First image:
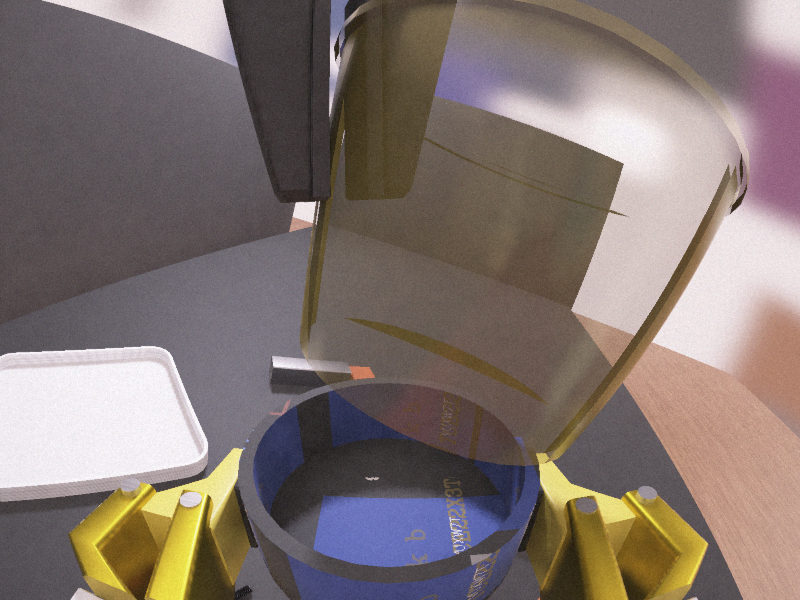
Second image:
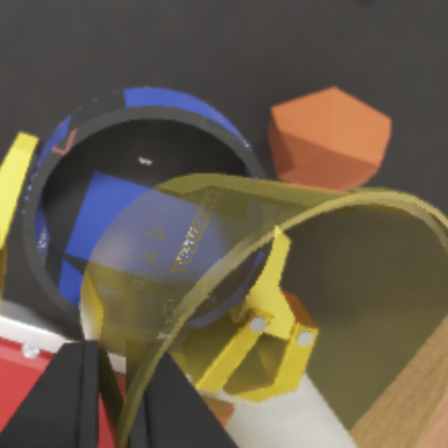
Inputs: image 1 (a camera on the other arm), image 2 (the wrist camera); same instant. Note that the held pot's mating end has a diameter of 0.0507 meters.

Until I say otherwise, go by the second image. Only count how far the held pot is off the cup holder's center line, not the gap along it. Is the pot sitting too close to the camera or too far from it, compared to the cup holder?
Too far
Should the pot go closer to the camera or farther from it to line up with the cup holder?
Closer
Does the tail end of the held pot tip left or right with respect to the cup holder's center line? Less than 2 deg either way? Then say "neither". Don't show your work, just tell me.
Right
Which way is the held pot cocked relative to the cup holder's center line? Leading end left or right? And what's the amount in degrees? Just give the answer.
Left, 21 deg
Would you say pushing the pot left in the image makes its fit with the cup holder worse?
No
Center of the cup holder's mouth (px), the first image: (389, 452)
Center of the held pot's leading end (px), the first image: (439, 378)
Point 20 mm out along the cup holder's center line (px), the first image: (390, 368)
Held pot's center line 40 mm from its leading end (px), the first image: (524, 165)
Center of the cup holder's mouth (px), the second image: (150, 231)
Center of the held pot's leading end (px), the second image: (189, 285)
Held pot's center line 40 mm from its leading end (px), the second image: (298, 382)
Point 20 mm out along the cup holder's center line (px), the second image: (156, 269)
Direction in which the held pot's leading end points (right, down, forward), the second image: [-0.35, -0.37, 0.86]
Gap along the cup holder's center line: 18.9 mm
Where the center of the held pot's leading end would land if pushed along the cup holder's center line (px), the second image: (180, 248)
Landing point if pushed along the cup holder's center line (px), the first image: (432, 458)
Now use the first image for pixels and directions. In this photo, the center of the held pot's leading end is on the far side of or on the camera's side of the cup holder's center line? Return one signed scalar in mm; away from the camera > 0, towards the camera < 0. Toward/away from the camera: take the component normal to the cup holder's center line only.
-1.1
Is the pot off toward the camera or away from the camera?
toward the camera
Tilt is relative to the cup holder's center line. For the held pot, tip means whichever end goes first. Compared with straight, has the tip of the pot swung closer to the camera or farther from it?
closer
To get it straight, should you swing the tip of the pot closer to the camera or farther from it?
farther
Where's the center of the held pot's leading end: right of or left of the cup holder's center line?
Right
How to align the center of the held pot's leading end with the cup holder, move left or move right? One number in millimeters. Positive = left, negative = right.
8.8
